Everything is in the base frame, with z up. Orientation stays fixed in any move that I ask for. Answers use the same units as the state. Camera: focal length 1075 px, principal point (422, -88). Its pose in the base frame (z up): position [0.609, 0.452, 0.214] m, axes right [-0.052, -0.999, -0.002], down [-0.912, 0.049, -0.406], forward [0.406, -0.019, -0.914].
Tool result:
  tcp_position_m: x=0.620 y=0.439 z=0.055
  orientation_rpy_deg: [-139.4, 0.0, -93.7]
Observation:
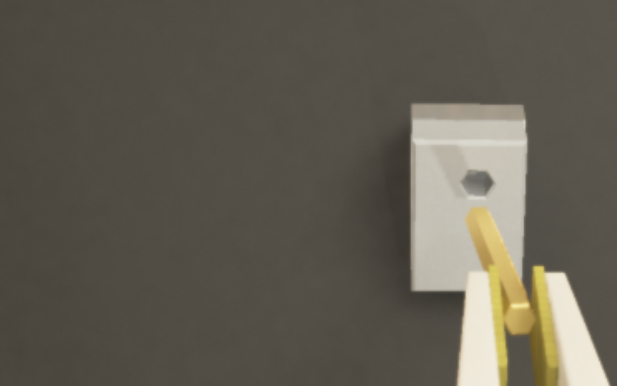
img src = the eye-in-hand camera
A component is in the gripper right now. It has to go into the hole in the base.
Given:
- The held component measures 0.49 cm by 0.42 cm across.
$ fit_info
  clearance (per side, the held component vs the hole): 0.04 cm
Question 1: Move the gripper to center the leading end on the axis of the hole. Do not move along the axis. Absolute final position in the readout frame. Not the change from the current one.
x=0.622 y=0.439 z=0.057
